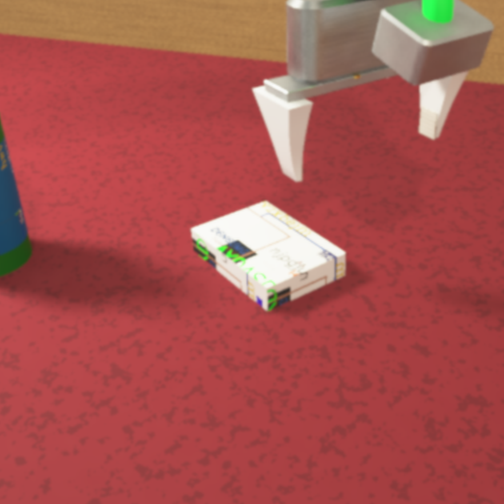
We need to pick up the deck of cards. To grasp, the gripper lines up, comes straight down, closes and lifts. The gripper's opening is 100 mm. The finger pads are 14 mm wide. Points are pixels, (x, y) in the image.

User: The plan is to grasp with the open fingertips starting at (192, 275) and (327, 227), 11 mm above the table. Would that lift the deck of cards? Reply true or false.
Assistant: true
